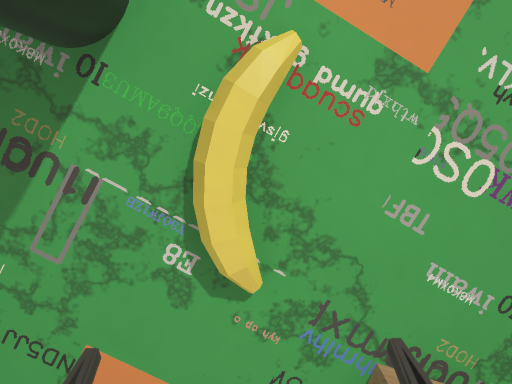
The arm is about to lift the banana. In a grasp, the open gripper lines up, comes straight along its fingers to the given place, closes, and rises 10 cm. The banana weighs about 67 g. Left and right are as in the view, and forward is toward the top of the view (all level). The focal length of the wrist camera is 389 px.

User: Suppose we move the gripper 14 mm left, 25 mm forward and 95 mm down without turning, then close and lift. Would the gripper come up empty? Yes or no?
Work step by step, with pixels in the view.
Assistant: Open fingertips: (134, 197) and (294, 193)
Their height above the table: 35 mm
Way in: clear.
Between the pads: nothing. They close 9 mm short of it.
Answer: Yes
